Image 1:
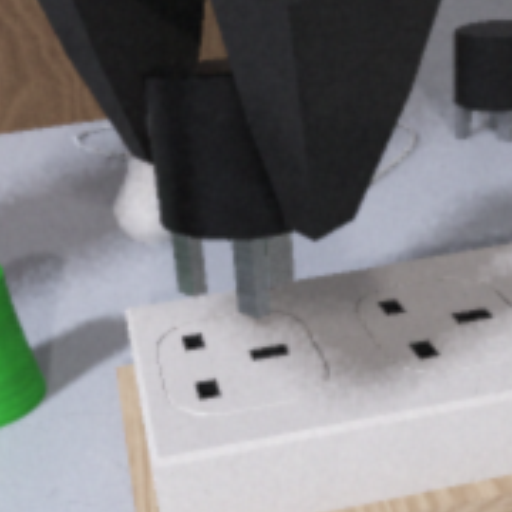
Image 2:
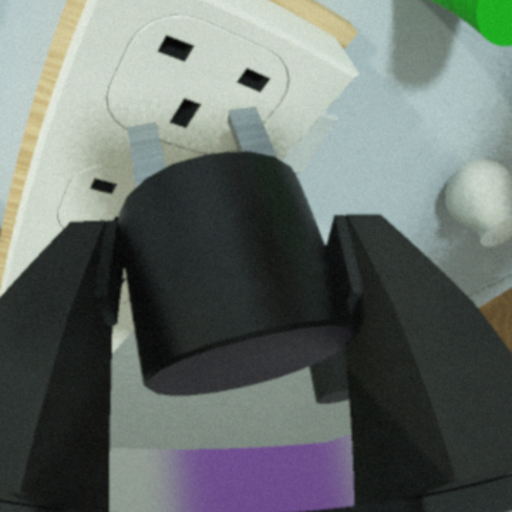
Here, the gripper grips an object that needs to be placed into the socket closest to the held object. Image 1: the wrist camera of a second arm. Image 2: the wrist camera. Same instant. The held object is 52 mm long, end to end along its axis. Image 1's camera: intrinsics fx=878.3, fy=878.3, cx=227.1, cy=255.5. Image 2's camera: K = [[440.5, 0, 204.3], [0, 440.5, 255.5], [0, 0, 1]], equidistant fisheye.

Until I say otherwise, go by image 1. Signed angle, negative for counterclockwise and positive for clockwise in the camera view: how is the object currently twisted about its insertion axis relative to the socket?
-30°
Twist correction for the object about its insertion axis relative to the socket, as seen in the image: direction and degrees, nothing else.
clockwise 30°
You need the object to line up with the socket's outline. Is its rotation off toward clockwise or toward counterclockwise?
It's off toward counterclockwise.
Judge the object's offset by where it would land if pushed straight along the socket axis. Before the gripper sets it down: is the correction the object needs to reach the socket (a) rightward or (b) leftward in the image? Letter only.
b
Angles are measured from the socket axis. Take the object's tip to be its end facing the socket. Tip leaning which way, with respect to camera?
Toward the camera.
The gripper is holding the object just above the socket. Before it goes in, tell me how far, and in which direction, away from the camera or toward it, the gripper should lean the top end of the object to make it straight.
8 degrees, toward the camera
